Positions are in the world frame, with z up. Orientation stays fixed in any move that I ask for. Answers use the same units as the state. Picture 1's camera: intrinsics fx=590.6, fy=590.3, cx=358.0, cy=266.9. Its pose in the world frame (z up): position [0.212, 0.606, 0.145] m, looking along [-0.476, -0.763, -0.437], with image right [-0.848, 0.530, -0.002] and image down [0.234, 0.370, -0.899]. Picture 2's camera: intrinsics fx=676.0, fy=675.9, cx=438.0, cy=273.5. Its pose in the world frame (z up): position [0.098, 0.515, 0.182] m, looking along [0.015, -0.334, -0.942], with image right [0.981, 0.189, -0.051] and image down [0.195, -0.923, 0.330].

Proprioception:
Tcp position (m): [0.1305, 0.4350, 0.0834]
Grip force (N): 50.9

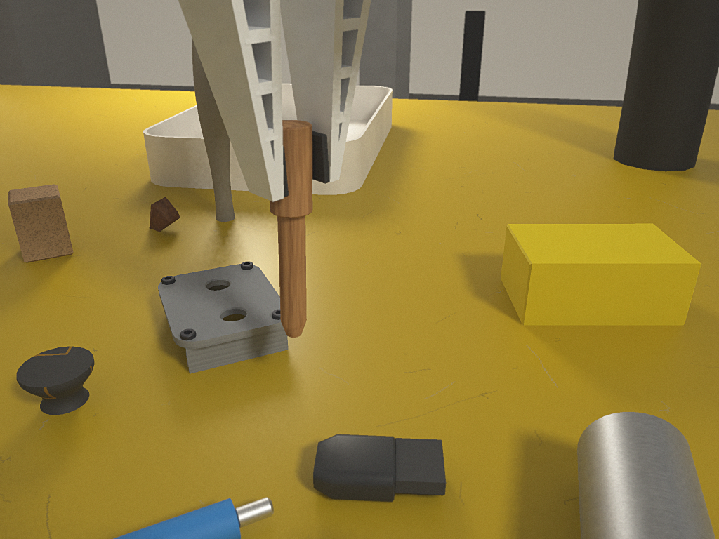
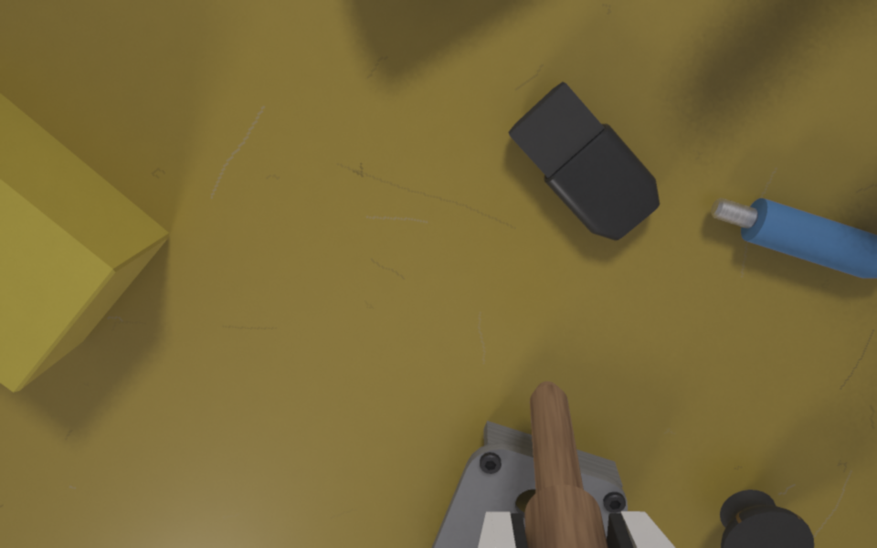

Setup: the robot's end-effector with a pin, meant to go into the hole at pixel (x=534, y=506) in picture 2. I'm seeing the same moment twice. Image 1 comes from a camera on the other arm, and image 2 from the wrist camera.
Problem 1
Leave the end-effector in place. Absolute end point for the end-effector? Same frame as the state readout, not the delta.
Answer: [0.1305, 0.4350, 0.0834]
